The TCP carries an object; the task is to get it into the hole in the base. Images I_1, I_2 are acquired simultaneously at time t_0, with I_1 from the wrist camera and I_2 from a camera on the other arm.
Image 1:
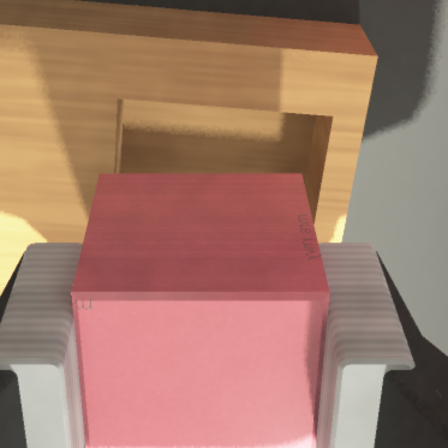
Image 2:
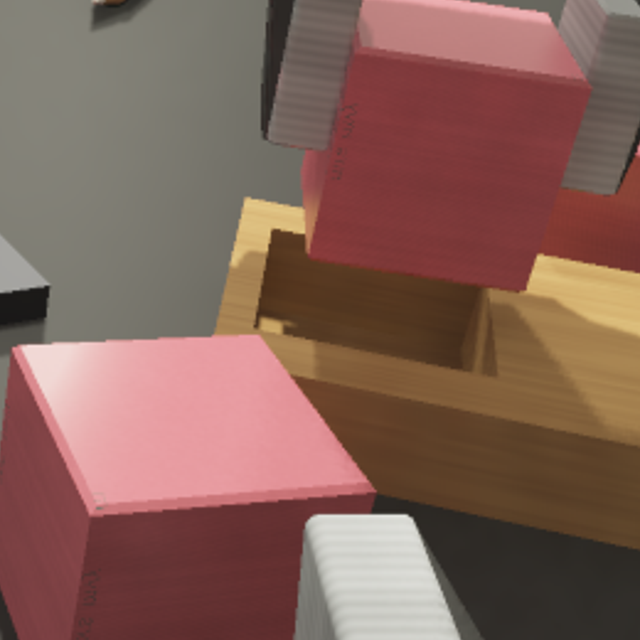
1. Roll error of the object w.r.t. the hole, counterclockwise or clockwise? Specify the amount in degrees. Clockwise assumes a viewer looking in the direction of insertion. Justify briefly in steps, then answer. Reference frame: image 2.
Across its leading end, its midline runs from (307, 217) to (502, 247)
Matched to the hole, that would run from (307, 213) to (503, 251)
So it's rolled about 5° counterclockwise
=> 5 deg counterclockwise
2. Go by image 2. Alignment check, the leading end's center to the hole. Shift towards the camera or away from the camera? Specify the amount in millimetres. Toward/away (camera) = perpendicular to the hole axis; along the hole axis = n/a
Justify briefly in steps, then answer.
Image 2: leading end at (404, 232), hole at (376, 297)
Image 1: leading end at (200, 255), hole at (215, 201)
Let g be the gap along the axis, d the offset away from image 2's camera, and s the offset to the right in image 2
s ≈ 1.5 mm
In image 2 it looks 10.4 mm out along the axis: 0.9 g + 0.44 d = 10.4
In image 1 it looks 8.7 mm out along the axis: 0.5 g + 0.85 d - 0.2 s = 8.7
Solving: g = 9.0 mm, d = 5.3 mm
=> 5.3 mm towards
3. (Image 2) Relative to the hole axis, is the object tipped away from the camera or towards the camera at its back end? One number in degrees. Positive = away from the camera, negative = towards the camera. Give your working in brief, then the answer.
Leading end at (404, 232)
30 mm back along its center line: (457, 38)
If it were straight, that would be at (457, 38)
The difference has a component of 0.4 px away from the camera
At about 2.1 px/mm, that's 0.4 / 2.1 = 0.2 mm
Its back end leans asin(0.2 / 30) = 0° that way
=> 0
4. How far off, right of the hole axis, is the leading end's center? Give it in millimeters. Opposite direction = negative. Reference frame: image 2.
+1.5
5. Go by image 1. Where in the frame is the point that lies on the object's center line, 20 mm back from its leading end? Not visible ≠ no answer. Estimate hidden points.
(200, 336)
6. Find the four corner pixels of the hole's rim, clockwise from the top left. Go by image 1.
(117, 98), (333, 116), (302, 292), (109, 278)
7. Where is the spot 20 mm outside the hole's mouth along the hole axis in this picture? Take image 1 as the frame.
(217, 269)
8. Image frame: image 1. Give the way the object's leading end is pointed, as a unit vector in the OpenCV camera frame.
[0.00, -0.46, 0.89]
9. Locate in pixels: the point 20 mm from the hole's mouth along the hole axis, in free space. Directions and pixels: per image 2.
(409, 175)
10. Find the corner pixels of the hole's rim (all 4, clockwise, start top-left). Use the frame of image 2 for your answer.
(271, 227), (485, 269), (498, 378), (253, 328)
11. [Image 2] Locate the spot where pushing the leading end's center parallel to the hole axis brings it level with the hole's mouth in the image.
(390, 284)
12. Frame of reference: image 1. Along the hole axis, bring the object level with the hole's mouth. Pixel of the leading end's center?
(200, 226)
